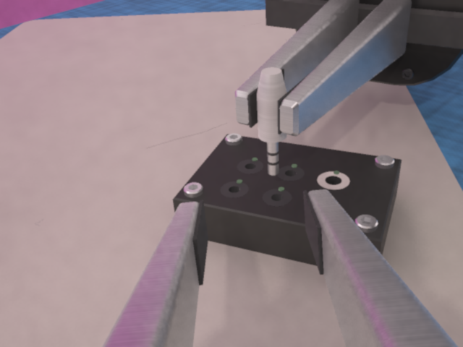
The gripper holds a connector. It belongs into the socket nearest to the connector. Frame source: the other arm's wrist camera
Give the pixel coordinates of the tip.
(273, 173)
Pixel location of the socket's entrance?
(277, 197)
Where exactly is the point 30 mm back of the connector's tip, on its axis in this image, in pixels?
(271, 87)
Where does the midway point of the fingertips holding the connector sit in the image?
(263, 115)
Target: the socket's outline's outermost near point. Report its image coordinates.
(277, 201)
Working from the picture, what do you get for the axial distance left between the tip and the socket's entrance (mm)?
11 mm
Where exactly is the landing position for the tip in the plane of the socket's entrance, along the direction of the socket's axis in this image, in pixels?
(273, 200)
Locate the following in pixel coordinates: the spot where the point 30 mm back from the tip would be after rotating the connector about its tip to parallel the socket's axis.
(271, 87)
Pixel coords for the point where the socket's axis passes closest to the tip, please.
(276, 170)
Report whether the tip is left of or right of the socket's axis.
Left
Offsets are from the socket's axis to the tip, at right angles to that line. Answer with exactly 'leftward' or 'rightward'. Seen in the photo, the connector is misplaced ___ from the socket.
leftward
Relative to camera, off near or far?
Near
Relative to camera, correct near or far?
Far
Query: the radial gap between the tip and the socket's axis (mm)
2 mm
